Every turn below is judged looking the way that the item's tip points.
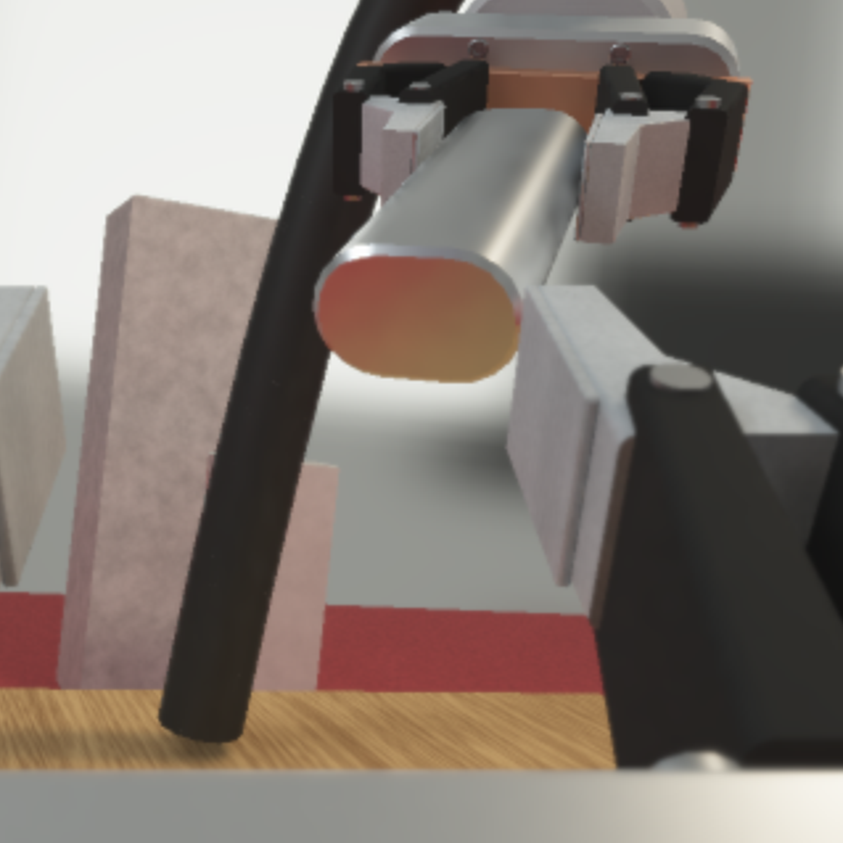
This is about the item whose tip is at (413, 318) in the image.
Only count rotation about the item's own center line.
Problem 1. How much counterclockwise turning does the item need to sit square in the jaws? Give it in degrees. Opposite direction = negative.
3
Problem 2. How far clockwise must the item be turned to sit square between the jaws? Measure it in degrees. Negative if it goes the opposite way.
-3
